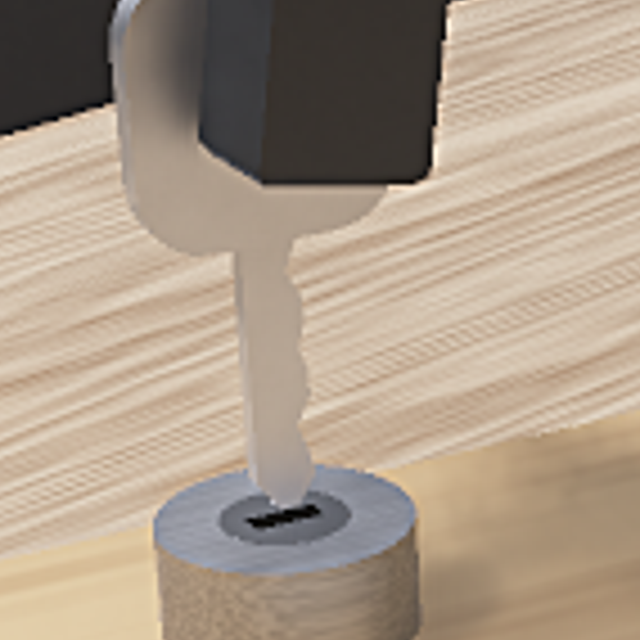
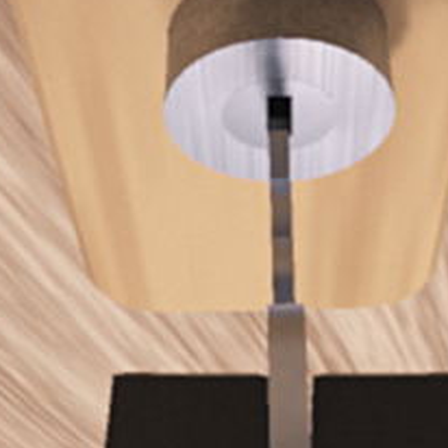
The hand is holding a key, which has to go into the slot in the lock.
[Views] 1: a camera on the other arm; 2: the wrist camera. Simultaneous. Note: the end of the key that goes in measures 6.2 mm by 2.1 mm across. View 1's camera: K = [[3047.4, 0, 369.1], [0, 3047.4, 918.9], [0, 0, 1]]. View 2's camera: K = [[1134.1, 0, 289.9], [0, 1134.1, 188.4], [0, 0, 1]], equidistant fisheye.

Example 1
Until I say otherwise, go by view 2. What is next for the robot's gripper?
It's lined up and straight, so slide it straight in.
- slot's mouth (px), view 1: [284, 517]
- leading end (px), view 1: [285, 503]
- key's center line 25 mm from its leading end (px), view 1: [268, 239]
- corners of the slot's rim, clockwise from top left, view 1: [244, 520], [312, 504], [324, 514], [256, 531]
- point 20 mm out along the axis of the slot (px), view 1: [270, 309]
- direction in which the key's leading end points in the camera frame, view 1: [0.05, 0.85, 0.53]
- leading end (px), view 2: [278, 123]
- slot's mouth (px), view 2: [279, 115]
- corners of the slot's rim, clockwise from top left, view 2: [266, 95], [292, 95], [292, 135], [267, 135]
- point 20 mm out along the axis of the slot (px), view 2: [284, 282]
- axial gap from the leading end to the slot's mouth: 1.2 mm
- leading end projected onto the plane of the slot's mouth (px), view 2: [278, 114]
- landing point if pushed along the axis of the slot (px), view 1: [286, 516]
